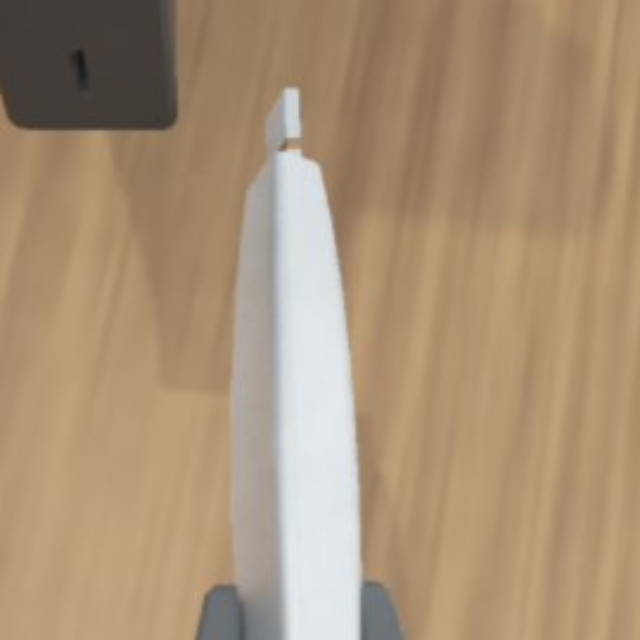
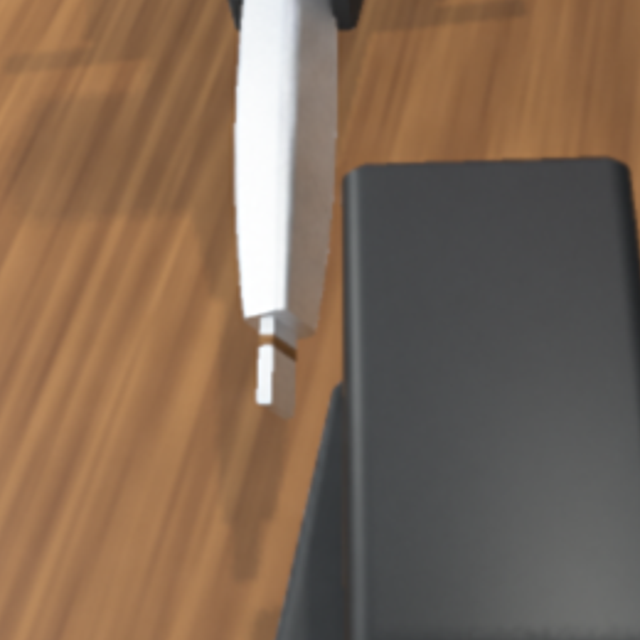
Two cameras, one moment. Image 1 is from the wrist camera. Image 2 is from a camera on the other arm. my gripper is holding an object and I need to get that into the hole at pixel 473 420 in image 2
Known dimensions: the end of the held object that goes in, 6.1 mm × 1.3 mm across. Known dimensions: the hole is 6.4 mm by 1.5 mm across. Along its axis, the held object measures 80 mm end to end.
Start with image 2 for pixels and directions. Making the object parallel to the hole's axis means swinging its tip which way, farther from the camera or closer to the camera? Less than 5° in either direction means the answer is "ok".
ok
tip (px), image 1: (280, 105)
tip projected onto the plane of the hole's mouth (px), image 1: (279, 87)
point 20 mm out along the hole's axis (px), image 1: (74, 219)
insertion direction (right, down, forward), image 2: [0.05, 0.93, -0.37]
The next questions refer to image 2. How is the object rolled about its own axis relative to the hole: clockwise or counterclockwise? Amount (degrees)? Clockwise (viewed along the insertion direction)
clockwise, 24.8°
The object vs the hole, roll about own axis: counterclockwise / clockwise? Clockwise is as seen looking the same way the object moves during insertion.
clockwise
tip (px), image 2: (277, 411)
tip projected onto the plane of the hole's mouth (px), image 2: (277, 433)
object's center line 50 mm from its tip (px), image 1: (293, 512)
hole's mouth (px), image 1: (80, 73)
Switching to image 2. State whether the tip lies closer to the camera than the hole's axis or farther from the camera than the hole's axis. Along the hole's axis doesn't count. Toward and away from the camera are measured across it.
farther
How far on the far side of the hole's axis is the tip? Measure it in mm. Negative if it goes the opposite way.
3
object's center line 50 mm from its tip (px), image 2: (289, 57)
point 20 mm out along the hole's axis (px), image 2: (465, 261)
